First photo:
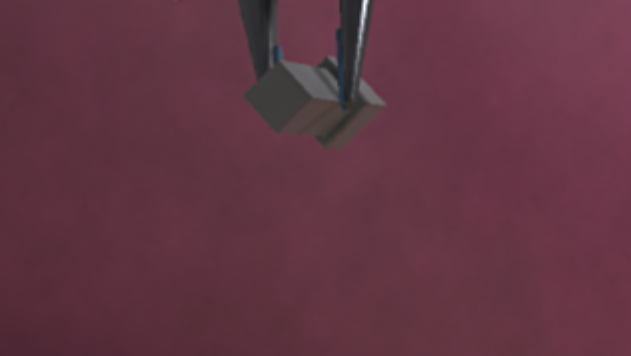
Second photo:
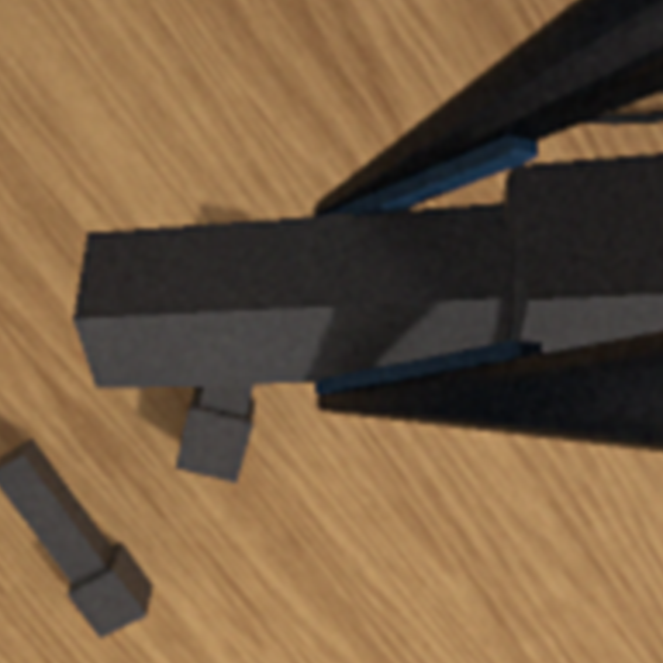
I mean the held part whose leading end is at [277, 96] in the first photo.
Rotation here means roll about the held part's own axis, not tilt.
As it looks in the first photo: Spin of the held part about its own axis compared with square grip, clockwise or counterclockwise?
Counterclockwise

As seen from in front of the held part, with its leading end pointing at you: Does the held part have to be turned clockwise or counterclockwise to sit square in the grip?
Clockwise
